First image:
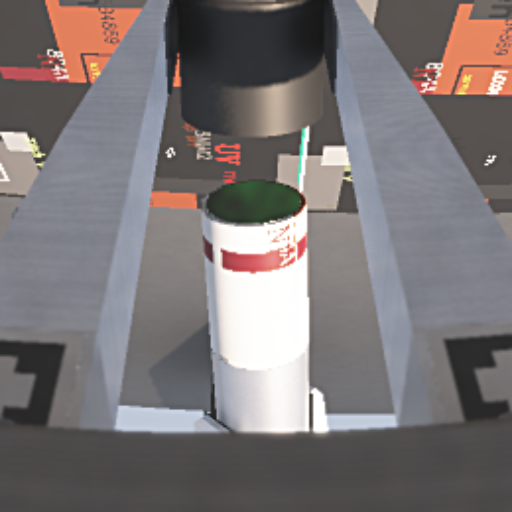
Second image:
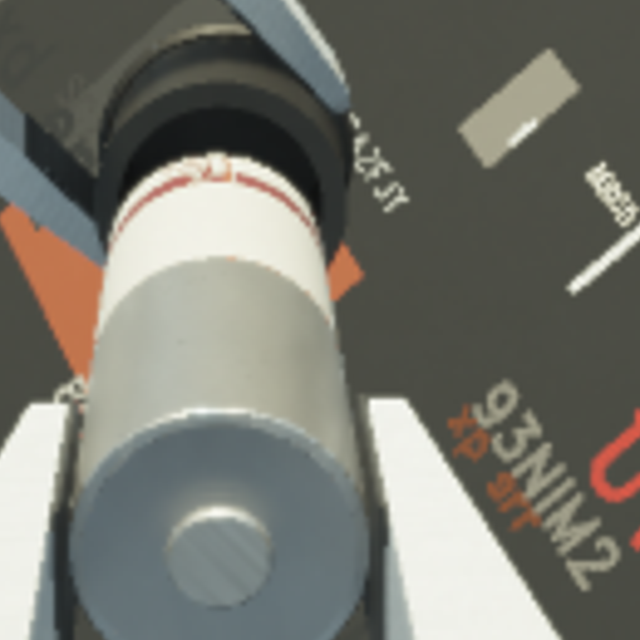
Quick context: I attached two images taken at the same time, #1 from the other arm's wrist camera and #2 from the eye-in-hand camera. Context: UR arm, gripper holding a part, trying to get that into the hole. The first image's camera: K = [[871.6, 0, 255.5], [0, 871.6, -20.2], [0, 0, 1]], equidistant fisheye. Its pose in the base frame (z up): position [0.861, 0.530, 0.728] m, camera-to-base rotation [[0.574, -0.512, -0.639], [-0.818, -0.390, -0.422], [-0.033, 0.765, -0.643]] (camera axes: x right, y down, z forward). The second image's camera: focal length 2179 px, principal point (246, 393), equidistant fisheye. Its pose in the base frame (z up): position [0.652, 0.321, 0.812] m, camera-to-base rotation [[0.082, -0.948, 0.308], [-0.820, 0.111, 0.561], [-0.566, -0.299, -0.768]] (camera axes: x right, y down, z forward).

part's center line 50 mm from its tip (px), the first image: (261, 394)
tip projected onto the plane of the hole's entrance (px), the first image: (252, 111)
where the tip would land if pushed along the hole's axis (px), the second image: (220, 206)
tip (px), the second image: (215, 258)
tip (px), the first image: (253, 201)
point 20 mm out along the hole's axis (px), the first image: (253, 205)
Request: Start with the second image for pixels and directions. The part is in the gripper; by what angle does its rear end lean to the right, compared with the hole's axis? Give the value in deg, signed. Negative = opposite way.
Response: 2.0
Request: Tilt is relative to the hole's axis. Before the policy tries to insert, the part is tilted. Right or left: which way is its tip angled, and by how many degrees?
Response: Left, 2.0 degrees
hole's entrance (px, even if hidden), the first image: (252, 111)
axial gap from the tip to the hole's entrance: 19 mm
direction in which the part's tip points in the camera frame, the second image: [-0.02, -0.35, 0.94]
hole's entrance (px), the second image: (220, 205)
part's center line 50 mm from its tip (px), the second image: (217, 445)
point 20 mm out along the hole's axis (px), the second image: (214, 260)
